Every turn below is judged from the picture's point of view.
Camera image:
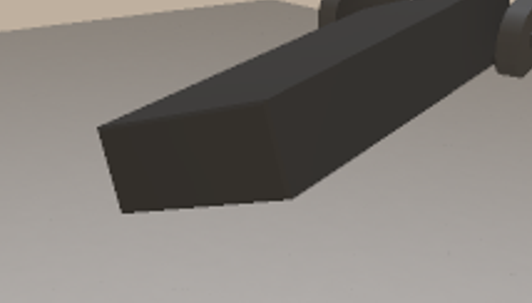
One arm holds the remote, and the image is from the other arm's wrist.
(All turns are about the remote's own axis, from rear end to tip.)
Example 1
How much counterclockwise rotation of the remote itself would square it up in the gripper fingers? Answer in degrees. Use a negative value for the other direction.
-19.2

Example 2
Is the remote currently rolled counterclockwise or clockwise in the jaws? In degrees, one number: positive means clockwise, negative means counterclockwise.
-19.2
